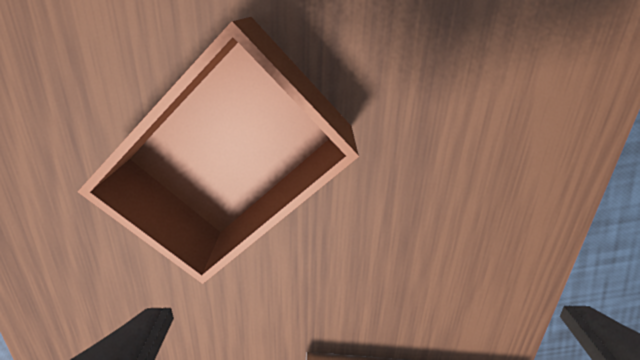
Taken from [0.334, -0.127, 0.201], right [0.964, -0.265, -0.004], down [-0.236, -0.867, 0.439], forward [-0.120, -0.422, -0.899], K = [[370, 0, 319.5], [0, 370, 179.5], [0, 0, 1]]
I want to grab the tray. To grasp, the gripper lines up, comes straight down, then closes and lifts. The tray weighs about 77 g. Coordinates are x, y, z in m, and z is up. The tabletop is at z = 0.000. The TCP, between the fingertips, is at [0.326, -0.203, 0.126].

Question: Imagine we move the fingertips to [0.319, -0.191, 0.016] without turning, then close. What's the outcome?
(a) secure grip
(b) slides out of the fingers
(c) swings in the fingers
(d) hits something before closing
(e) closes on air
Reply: a
